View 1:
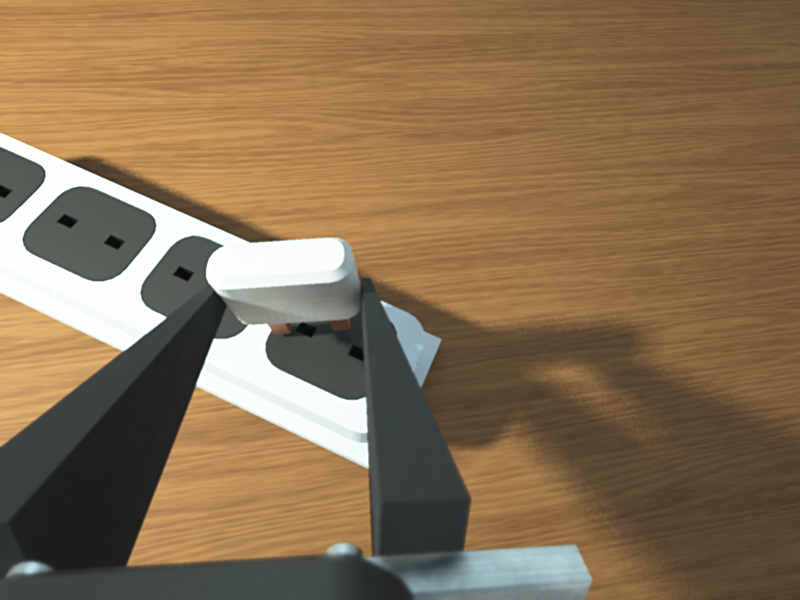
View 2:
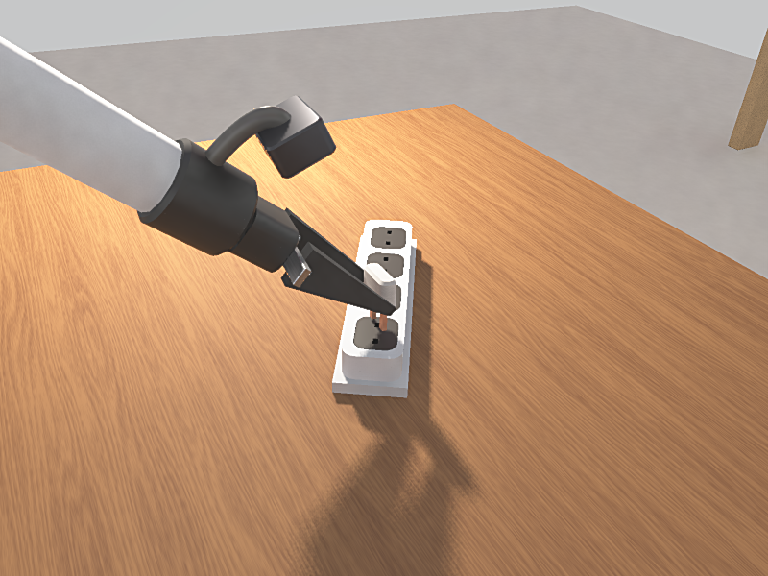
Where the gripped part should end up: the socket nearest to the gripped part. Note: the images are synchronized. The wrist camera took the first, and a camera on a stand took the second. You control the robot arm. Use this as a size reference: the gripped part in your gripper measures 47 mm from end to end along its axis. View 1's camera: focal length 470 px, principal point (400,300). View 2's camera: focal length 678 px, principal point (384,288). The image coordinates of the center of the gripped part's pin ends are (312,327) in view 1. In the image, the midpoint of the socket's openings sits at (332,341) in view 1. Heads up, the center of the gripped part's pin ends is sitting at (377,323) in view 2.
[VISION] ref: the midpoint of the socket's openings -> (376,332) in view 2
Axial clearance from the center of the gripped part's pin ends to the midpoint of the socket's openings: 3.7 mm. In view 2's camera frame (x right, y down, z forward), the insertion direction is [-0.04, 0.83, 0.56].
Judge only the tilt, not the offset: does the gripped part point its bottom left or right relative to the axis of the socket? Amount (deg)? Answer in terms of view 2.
0 degrees
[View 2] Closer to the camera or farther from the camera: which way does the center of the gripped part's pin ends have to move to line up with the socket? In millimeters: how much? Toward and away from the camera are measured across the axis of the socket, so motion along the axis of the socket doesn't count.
closer, 8.2 mm
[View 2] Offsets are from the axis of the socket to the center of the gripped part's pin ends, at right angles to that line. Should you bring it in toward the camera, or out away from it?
In toward the camera
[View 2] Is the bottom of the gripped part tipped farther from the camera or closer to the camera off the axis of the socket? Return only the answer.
closer
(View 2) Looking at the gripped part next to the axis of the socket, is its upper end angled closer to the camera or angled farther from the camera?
farther
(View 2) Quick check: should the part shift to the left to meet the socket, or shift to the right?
It should shift to the left.
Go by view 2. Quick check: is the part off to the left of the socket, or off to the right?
It's off to the right.
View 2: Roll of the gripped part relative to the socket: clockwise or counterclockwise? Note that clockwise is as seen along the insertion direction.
counterclockwise
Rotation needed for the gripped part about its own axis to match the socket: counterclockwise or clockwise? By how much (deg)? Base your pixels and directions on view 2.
clockwise, 27 degrees
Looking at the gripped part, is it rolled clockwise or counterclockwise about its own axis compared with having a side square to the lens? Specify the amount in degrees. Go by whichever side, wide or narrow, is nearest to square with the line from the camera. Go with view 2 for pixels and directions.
counterclockwise, 24 degrees
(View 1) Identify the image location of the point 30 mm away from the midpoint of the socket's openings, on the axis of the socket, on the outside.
(328,309)
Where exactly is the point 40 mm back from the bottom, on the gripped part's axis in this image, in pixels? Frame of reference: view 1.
(284,271)
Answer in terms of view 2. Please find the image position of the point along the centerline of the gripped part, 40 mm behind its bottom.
(379,280)
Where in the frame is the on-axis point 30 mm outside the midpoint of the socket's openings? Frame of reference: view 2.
(377,303)
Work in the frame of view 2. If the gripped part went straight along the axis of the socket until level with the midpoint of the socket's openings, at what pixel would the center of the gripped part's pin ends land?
(377,327)
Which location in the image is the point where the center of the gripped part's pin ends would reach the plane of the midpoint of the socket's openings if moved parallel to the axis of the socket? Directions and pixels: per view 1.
(313,331)
